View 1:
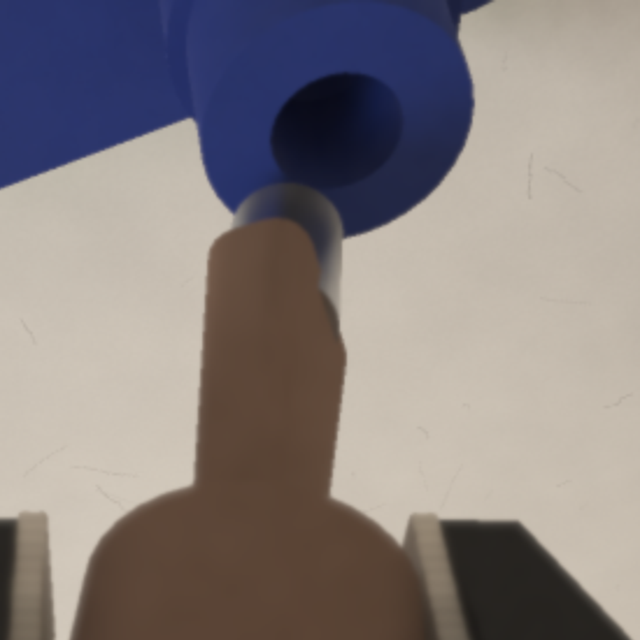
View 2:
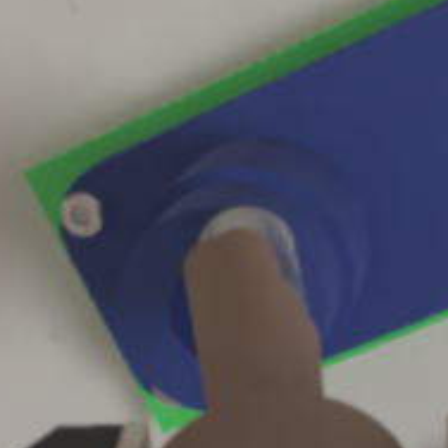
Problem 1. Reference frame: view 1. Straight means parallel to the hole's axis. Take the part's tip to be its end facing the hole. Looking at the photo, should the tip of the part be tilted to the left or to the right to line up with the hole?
To the left.

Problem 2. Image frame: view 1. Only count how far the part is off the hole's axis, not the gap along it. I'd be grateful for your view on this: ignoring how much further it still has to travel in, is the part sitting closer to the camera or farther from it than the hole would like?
farther

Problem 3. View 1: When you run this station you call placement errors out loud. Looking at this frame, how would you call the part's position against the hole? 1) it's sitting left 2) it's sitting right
1

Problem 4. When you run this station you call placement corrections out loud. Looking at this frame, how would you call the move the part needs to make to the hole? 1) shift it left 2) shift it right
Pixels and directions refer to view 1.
2

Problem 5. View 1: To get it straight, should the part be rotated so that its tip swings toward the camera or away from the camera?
Toward the camera

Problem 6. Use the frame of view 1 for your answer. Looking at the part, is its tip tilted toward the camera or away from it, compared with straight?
away

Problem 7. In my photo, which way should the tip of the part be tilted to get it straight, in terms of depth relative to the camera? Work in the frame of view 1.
Toward the camera
